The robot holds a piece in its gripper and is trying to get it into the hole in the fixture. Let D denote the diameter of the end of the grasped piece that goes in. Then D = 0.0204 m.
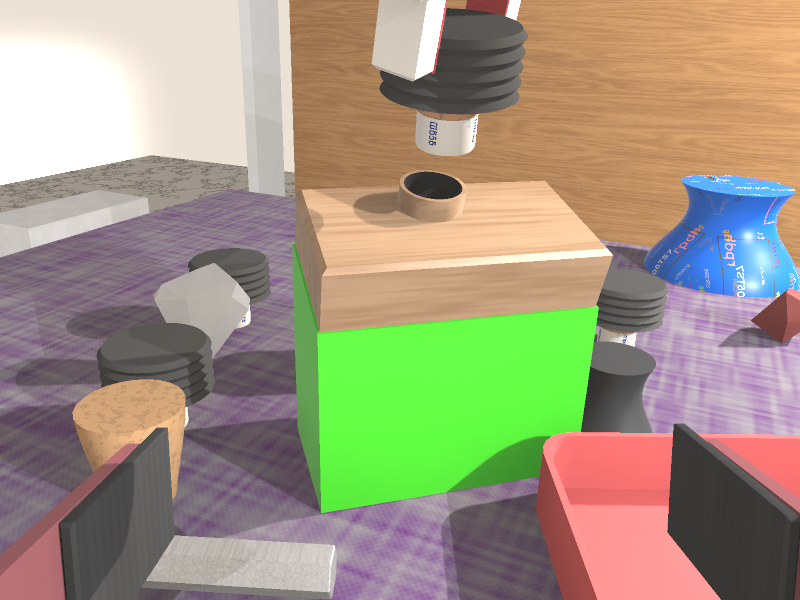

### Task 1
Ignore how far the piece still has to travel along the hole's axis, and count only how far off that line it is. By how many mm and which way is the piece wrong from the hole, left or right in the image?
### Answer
2 mm right

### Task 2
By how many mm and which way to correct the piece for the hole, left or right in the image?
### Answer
2 mm left

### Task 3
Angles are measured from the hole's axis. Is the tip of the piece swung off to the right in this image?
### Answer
Yes.
